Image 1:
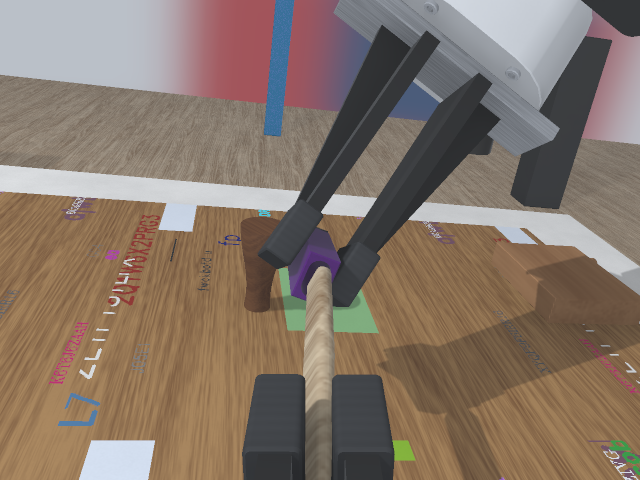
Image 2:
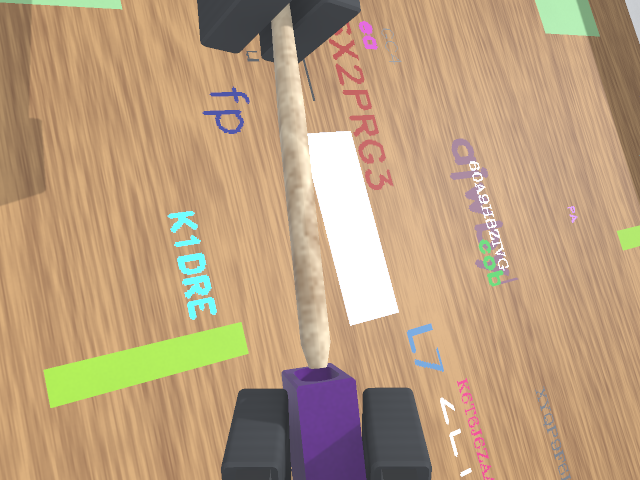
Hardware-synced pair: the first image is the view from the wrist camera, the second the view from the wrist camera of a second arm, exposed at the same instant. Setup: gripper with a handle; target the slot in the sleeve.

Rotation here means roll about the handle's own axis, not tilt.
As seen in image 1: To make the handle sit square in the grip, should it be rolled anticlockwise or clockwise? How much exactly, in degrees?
28° anticlockwise
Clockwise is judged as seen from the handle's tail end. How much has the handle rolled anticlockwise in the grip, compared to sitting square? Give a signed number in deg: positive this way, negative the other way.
-28
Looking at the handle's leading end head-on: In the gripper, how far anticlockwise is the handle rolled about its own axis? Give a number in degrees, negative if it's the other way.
+28
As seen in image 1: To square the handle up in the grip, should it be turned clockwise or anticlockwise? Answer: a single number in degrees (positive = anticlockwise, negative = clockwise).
+28
